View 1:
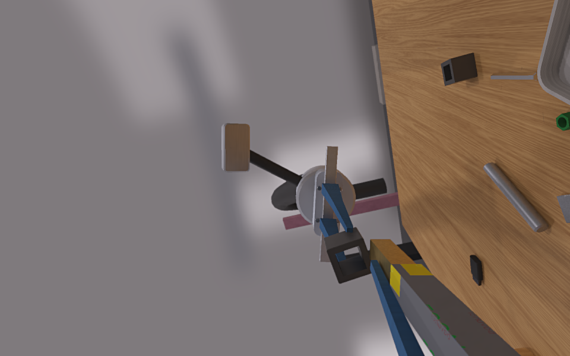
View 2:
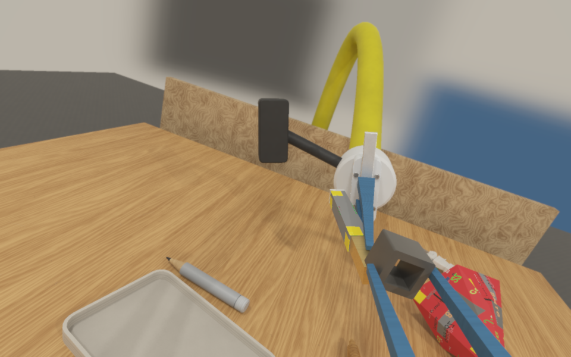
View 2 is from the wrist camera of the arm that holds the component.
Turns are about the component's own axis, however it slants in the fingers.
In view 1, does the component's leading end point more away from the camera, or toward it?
Toward
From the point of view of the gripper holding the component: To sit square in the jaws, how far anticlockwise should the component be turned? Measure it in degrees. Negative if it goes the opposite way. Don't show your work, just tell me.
23
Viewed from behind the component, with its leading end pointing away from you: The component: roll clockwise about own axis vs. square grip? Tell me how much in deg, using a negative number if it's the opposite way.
23
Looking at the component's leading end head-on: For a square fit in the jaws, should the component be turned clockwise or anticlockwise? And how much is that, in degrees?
23° clockwise
